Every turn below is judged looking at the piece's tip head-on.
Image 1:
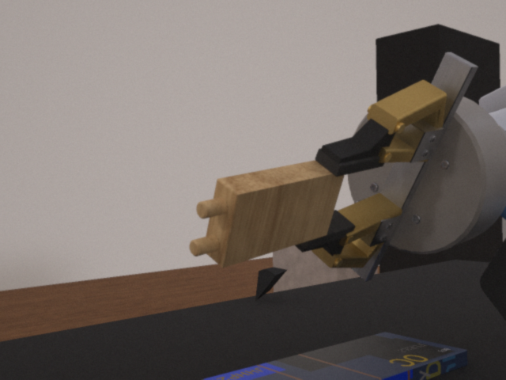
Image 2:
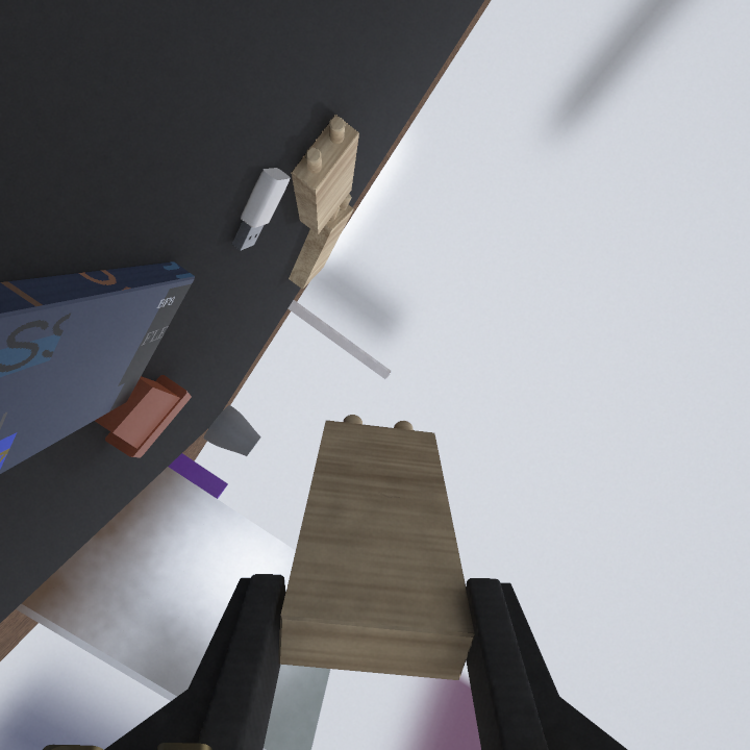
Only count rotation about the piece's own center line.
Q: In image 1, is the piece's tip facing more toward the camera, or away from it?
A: Toward

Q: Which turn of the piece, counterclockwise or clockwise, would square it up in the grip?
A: Clockwise

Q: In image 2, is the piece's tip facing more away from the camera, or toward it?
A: Away
